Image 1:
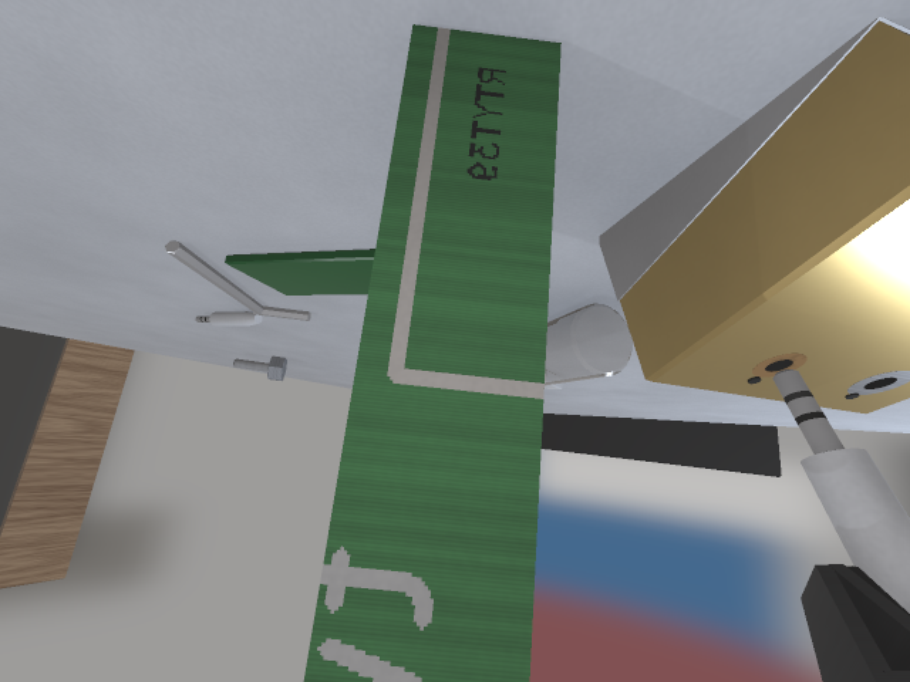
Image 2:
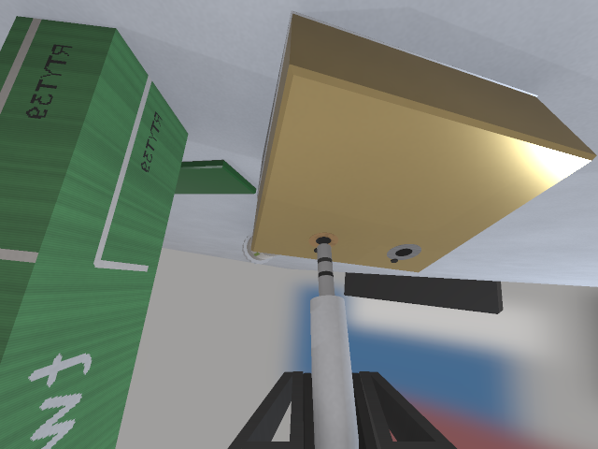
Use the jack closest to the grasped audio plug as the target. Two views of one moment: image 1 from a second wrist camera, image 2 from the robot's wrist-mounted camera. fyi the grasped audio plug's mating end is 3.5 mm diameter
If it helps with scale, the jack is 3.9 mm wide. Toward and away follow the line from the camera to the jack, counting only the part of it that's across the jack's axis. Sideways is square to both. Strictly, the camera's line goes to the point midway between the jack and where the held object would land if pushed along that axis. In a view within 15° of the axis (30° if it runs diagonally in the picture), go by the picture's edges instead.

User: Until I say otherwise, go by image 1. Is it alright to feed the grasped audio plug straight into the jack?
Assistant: Yes. It's lined up and straight, so push it straight in.

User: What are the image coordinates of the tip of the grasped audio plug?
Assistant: (784, 373)

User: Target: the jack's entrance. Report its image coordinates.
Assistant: (778, 365)

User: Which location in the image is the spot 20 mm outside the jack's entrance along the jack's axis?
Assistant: (849, 490)

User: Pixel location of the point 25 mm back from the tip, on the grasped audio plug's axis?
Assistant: (882, 543)

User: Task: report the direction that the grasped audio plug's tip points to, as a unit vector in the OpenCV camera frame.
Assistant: [0.00, -0.82, 0.58]

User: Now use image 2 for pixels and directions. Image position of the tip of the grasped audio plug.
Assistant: (323, 245)

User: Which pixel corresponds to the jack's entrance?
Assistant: (323, 240)

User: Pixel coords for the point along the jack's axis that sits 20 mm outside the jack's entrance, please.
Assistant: (328, 322)

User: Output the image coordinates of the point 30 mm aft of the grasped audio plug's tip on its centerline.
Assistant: (332, 389)

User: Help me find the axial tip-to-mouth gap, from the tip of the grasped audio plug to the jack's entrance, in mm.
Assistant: 1.5 mm

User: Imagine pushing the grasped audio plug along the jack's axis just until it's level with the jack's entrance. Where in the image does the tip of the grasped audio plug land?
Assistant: (323, 240)

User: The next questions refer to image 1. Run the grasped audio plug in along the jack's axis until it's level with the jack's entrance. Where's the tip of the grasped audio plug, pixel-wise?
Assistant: (779, 365)
